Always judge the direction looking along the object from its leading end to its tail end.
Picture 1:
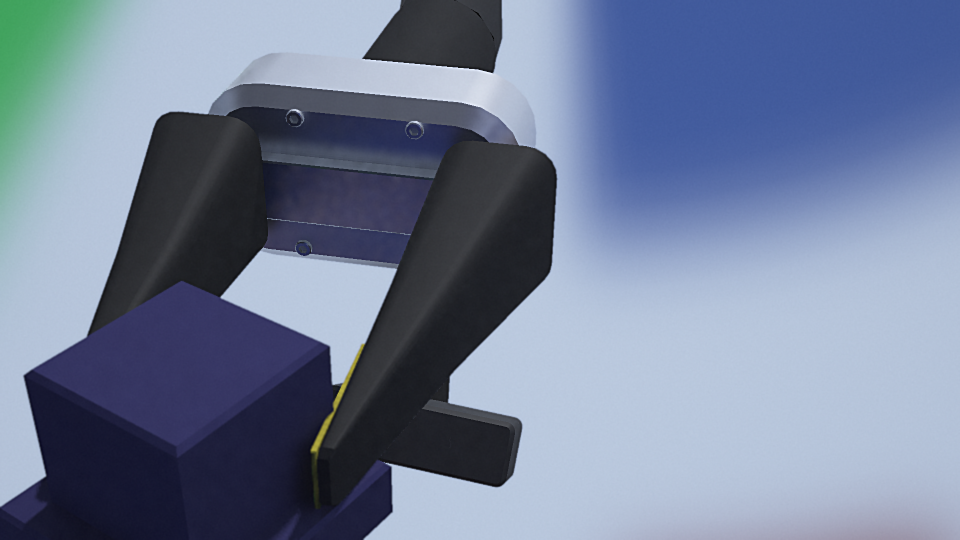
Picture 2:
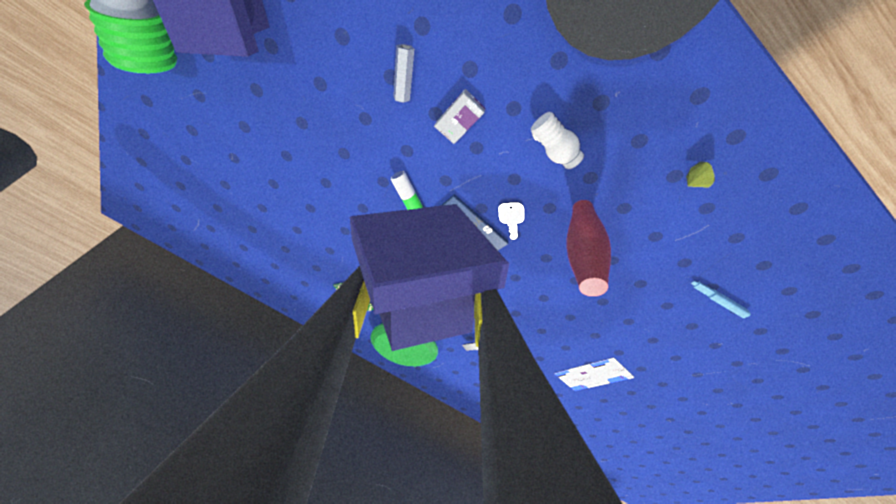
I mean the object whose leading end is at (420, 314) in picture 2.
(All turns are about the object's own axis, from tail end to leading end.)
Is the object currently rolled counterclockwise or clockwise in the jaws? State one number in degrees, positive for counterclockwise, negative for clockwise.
-23
